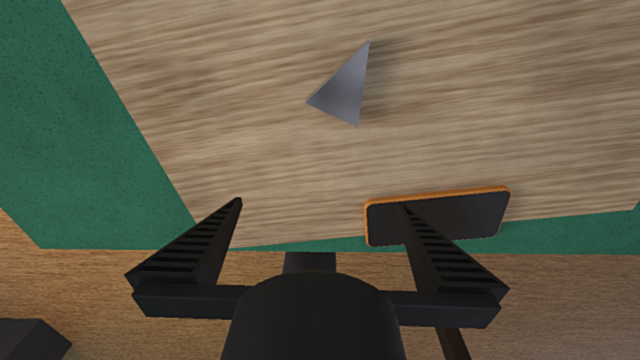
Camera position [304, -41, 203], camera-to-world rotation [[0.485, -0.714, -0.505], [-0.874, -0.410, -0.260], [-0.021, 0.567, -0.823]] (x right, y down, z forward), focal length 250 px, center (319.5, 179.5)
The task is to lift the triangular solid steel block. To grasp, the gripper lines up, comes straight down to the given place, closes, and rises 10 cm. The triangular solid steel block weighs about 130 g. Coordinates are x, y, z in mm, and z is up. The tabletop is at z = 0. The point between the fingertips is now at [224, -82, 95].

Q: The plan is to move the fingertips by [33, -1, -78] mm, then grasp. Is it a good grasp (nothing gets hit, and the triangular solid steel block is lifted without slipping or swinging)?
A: No.

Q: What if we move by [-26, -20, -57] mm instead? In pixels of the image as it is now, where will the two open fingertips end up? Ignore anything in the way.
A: [274, 187] and [380, 191]

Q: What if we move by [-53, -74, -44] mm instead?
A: [316, 241] and [413, 245]

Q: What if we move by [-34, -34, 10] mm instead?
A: [272, 268] and [409, 273]

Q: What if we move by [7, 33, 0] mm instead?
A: [184, 166] and [354, 172]

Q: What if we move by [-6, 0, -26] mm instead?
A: [249, 182] and [381, 187]

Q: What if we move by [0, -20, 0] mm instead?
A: [275, 214] and [424, 219]

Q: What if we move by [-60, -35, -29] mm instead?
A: [269, 244] and [375, 248]

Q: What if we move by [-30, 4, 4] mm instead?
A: [216, 236] and [360, 241]
